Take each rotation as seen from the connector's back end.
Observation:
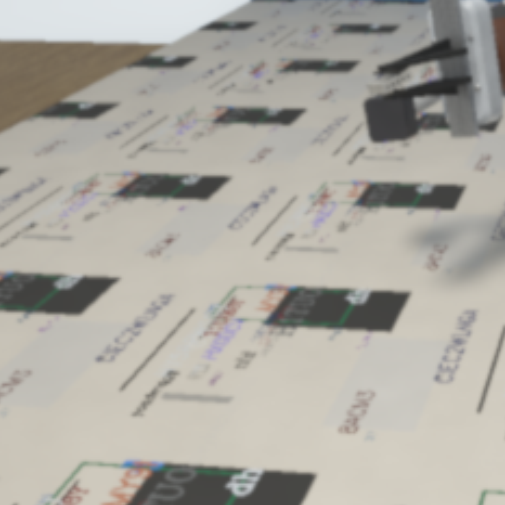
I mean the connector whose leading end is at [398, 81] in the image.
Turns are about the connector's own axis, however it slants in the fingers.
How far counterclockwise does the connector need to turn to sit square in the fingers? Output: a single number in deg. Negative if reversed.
15.0

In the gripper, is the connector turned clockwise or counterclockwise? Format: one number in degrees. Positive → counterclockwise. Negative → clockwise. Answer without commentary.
-15.0
